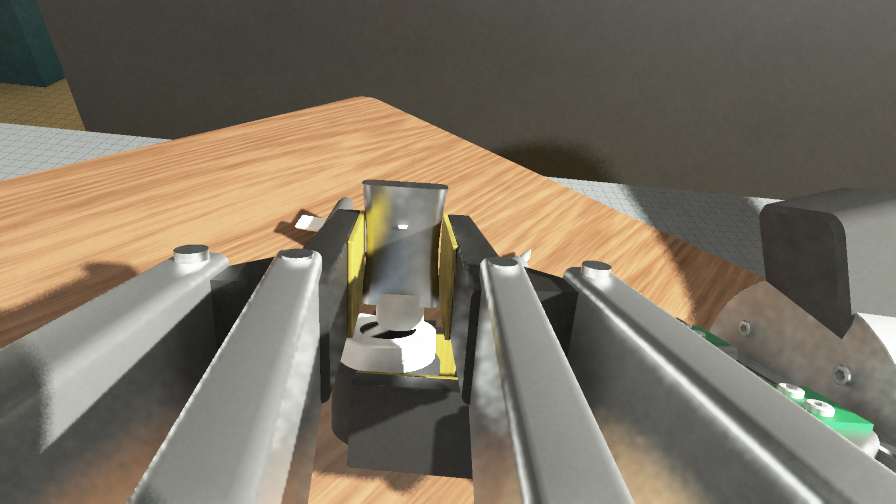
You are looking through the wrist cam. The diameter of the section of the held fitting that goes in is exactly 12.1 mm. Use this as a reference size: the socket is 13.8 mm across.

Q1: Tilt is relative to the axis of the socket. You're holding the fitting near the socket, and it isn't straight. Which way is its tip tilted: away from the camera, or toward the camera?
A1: away
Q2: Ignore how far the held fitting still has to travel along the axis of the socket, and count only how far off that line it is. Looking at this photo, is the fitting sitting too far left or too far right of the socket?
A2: It's sitting too far right.
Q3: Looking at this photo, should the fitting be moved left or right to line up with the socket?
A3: It should be moved left.
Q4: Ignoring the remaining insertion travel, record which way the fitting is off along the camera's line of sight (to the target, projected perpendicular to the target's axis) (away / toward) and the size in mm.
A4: Toward, 2.6 mm
